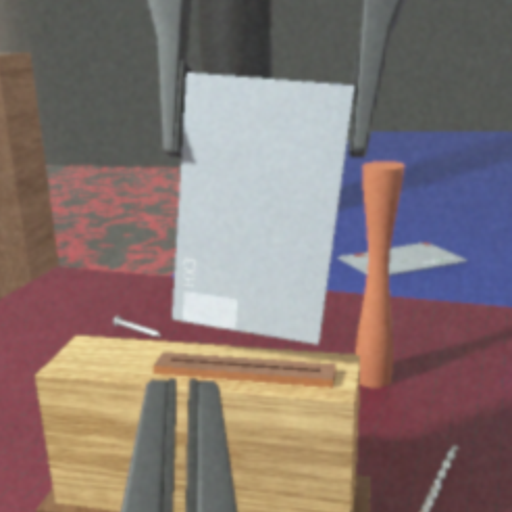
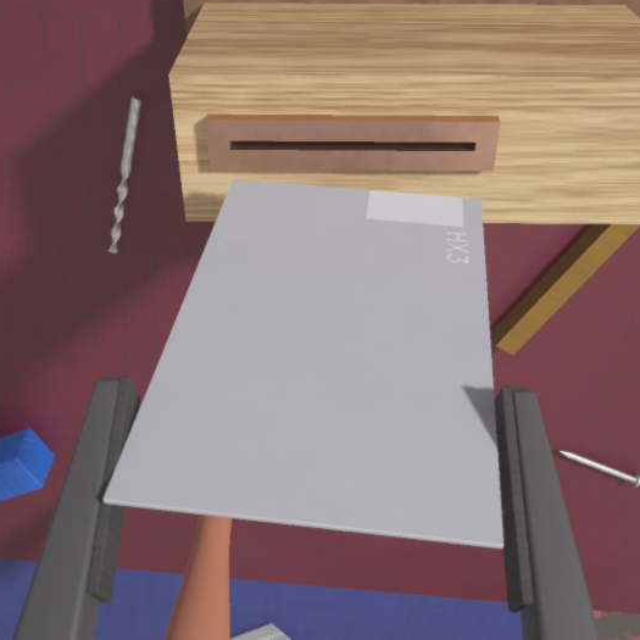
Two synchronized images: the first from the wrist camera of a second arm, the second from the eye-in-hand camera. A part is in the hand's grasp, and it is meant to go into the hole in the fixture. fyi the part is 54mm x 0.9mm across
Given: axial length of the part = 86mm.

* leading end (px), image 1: [243, 331]
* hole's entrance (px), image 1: [243, 364]
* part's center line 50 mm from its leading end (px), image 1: [257, 192]
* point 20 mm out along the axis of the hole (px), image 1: [241, 313]
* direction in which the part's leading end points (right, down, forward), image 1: [-0.07, 0.93, 0.35]
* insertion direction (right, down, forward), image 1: [0.06, 0.92, 0.39]
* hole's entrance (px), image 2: [352, 146]
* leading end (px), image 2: [355, 190]
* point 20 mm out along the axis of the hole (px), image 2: [354, 187]
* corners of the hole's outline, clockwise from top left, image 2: [230, 140], [475, 142], [473, 151], [230, 149]
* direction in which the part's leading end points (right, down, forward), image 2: [0.12, -0.64, 0.76]
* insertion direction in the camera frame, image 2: [0.01, -0.59, 0.81]
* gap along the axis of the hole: 1.09 cm
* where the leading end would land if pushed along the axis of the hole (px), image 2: [354, 168]
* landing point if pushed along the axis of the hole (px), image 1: [244, 358]
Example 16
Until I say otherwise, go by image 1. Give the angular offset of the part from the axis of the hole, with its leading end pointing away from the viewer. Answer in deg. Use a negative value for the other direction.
-2
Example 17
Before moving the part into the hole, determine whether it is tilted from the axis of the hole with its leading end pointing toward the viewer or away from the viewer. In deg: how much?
toward, 2 deg
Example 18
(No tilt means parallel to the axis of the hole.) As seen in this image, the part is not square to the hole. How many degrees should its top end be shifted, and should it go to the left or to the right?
7 degrees, to the left
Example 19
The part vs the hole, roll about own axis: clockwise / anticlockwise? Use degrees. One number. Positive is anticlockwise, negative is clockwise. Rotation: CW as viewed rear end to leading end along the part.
-1
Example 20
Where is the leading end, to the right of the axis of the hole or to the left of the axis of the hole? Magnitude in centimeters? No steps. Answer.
right, 0.05 cm
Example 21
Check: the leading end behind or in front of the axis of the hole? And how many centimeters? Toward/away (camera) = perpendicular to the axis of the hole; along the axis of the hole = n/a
behind, 0.54 cm
